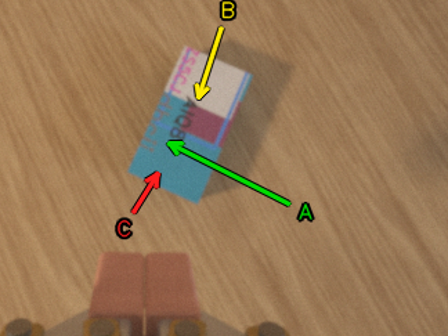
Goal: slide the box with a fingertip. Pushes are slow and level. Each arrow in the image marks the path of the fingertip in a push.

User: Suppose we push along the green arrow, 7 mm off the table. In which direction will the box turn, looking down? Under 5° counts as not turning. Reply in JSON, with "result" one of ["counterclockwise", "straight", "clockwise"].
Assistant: {"result": "clockwise"}
